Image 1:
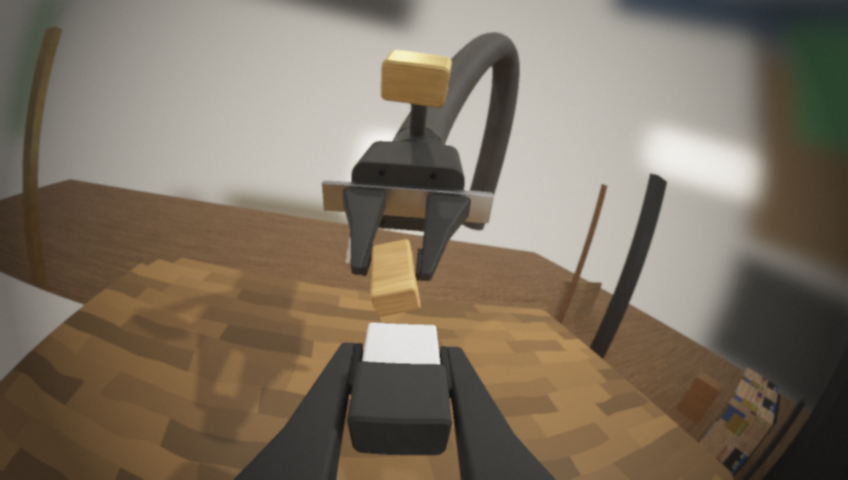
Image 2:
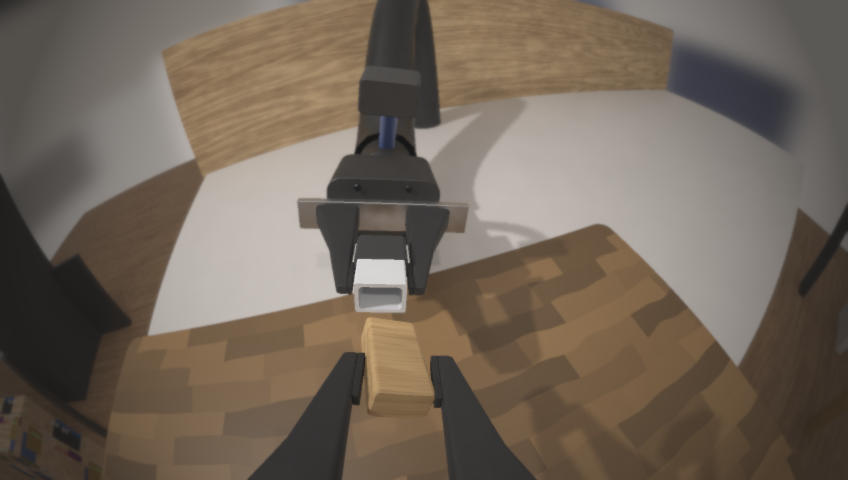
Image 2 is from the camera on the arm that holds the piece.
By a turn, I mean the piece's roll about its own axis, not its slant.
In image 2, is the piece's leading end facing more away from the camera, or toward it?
Away
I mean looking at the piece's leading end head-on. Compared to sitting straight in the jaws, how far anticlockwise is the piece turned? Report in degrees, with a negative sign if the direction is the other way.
13.8
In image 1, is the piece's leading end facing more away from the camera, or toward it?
Toward
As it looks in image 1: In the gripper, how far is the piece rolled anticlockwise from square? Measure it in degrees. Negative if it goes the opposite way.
13.8
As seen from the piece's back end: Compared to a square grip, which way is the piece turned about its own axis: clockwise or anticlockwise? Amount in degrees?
Clockwise, 13.8°
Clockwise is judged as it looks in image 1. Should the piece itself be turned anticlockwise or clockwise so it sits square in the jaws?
Clockwise
